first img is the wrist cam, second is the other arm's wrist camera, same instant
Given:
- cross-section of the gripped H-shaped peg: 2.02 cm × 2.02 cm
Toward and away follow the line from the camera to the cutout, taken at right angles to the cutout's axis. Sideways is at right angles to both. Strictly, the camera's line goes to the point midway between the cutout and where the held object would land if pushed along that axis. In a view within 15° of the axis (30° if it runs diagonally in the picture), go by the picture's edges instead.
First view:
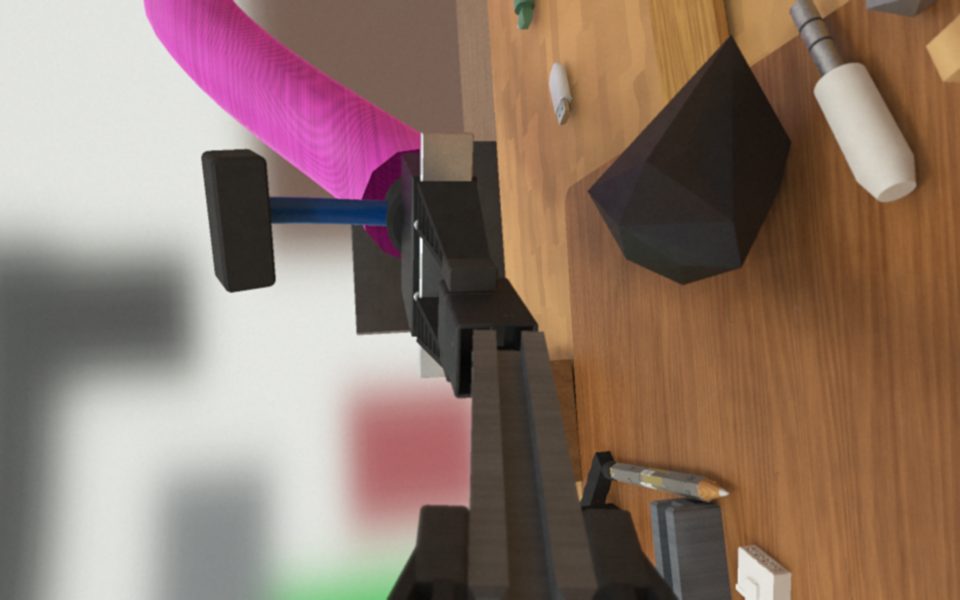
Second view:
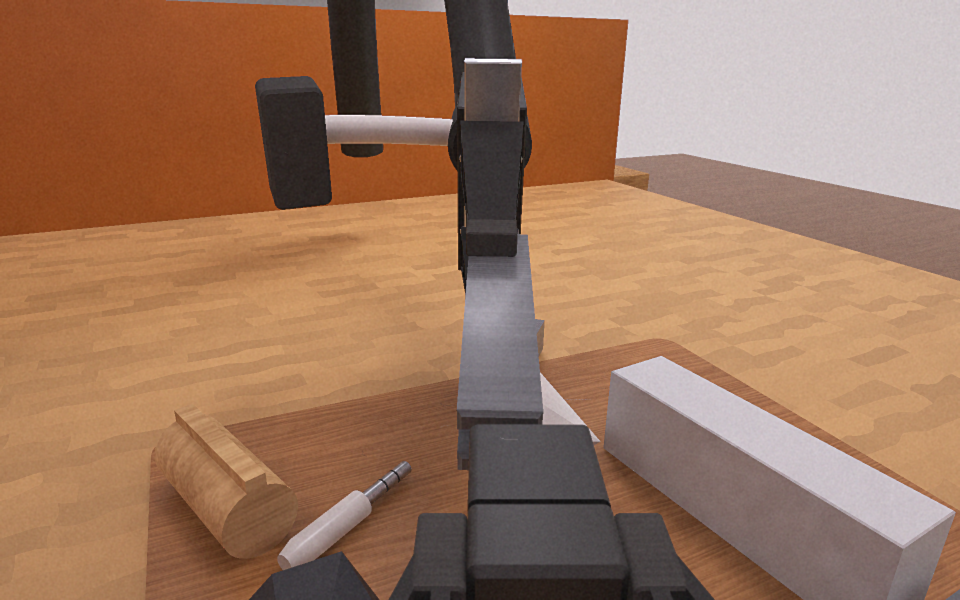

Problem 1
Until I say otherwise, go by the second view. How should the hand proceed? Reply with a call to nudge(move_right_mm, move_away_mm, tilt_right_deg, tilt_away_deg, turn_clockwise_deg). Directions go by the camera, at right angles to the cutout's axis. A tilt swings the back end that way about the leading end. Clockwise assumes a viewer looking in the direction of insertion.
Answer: nudge(6.2, 0.1, -2, 11, 1)
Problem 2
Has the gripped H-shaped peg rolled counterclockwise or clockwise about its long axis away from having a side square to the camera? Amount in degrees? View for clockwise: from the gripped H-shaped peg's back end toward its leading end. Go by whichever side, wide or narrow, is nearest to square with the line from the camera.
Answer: 2 degrees counterclockwise
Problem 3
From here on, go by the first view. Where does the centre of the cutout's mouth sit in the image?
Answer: x=496, y=361
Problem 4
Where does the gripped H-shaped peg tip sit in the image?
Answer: x=506, y=359
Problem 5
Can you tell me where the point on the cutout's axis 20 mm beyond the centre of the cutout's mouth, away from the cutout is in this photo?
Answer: x=511, y=393
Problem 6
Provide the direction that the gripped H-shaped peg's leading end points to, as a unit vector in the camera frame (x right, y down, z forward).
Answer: [0.00, -0.39, 0.92]
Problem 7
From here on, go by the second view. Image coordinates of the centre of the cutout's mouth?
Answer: x=528, y=473
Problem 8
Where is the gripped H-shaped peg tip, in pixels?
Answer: x=498, y=445
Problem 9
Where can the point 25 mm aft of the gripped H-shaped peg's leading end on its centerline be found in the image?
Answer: x=498, y=378
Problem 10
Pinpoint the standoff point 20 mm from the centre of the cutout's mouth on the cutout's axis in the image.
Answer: x=522, y=423
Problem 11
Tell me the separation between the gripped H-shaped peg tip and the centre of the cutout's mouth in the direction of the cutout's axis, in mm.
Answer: 11.2
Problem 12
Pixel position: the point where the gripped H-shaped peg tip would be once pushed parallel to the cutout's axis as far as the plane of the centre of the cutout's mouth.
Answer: x=500, y=474
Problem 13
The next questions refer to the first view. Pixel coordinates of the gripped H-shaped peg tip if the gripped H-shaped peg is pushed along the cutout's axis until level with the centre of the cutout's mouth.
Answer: x=498, y=343
